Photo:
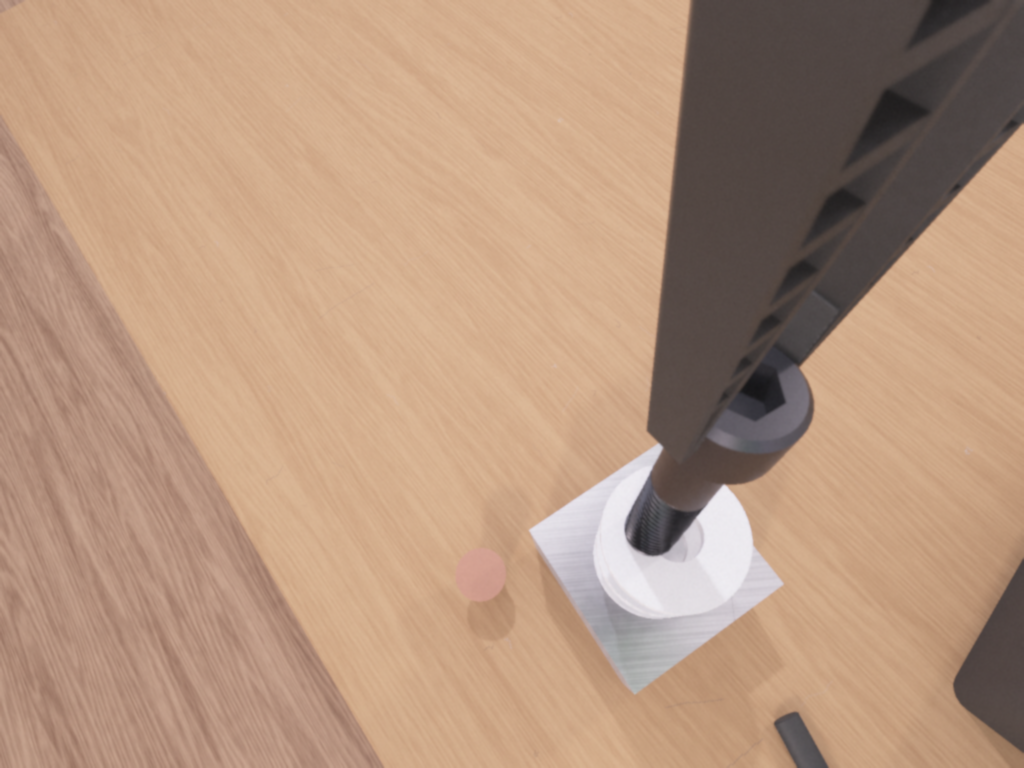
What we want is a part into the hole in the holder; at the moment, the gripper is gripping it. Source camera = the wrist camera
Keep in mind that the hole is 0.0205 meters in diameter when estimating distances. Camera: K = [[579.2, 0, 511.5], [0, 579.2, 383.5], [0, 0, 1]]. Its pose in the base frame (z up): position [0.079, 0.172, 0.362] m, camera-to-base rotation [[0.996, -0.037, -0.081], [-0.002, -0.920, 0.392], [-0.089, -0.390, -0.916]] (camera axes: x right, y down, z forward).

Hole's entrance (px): (676, 534)
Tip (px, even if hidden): (649, 531)
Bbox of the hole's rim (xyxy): [649, 507, 704, 562]
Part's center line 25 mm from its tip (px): (663, 509)
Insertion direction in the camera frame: [0.09, 0.39, 0.92]
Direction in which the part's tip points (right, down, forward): [0.00, 0.52, 0.85]

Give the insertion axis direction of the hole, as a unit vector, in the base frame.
[0.00, 0.00, -1.00]

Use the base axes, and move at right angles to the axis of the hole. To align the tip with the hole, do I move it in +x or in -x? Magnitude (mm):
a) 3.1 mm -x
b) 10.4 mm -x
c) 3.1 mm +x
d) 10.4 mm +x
d

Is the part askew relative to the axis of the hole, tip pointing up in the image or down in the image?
Down

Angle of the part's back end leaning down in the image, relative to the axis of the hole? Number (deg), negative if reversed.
-8

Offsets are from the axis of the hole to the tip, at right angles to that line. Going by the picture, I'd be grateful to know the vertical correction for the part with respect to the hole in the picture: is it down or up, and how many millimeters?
Down, 1.0 mm

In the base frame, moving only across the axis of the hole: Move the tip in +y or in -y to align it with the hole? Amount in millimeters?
1.0 mm -y

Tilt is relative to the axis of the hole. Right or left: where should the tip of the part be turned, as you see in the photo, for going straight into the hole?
right

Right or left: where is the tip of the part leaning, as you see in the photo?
left

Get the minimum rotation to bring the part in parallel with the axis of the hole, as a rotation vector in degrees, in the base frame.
[8, -5, 0]

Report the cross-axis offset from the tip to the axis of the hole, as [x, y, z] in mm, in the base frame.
[10.4, -1.0, 0.0]
